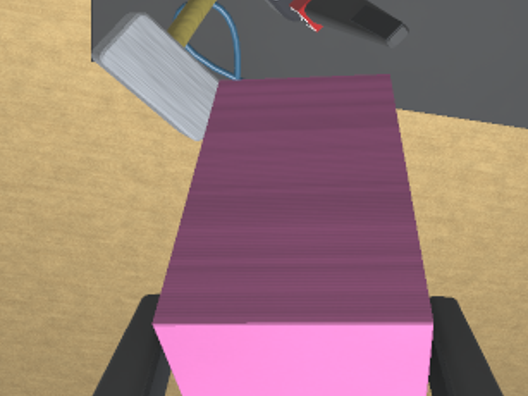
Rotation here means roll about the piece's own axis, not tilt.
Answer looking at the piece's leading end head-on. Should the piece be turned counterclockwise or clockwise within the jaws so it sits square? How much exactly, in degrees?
5° counterclockwise
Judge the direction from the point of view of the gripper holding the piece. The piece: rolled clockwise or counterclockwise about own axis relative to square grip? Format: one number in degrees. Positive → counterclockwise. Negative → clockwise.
5
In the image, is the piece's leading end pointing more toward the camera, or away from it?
Away
